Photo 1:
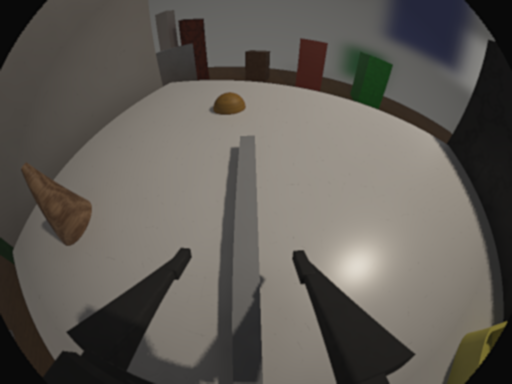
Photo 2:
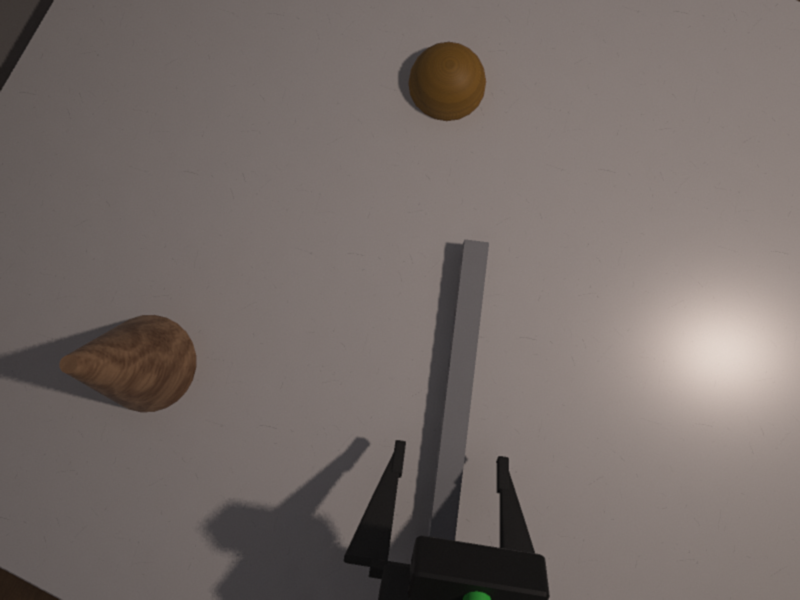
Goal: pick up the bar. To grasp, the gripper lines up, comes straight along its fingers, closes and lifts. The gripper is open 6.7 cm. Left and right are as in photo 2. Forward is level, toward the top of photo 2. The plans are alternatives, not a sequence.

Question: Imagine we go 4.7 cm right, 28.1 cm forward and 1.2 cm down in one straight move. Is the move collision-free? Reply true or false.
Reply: false

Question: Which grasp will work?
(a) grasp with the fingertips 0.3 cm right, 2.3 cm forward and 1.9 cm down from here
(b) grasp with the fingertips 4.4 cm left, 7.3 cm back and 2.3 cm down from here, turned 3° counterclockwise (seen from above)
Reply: (a)

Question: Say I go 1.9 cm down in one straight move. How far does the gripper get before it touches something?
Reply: All the way

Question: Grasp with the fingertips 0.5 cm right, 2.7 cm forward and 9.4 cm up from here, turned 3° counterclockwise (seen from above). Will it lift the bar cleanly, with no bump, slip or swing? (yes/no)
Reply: no

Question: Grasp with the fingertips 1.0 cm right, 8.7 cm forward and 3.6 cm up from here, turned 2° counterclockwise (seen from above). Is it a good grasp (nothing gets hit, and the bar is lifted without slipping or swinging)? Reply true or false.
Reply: false

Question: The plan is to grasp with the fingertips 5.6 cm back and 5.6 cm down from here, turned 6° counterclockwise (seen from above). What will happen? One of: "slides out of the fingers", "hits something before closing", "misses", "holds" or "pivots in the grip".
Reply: hits something before closing

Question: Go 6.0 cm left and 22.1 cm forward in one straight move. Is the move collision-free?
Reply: Yes.

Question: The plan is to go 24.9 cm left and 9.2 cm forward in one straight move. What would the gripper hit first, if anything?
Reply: The cone

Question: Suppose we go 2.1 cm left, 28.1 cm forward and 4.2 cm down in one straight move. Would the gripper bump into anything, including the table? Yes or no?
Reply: Yes
